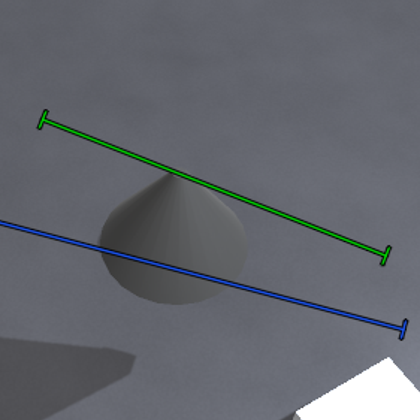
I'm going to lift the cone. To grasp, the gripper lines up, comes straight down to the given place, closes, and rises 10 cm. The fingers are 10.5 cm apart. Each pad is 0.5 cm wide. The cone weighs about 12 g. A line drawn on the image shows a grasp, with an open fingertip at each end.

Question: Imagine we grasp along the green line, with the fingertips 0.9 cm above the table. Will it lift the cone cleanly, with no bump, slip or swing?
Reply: No
